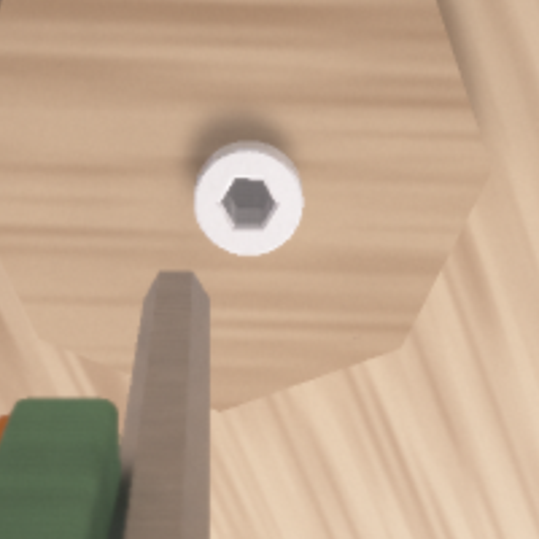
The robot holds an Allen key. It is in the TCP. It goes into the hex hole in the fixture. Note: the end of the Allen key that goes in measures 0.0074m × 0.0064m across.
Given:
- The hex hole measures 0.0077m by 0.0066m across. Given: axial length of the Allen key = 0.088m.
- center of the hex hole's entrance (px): [248, 203]

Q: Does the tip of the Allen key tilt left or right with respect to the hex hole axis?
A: left

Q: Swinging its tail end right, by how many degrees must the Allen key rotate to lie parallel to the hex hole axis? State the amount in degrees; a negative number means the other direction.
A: -2

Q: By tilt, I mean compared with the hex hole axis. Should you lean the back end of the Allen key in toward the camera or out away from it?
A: away

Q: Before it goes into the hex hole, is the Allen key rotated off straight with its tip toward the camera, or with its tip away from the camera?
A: It's rotated with its tip away from the camera.
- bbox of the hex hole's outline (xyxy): [222, 179, 274, 226]
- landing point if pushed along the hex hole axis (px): [202, 188]
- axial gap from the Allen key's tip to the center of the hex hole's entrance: 43.5 mm
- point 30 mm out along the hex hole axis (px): [238, 275]

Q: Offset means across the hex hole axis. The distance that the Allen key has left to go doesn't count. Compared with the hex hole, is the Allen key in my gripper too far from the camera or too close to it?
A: It's too close to the camera.
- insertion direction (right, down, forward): [0.02, -0.47, 0.88]
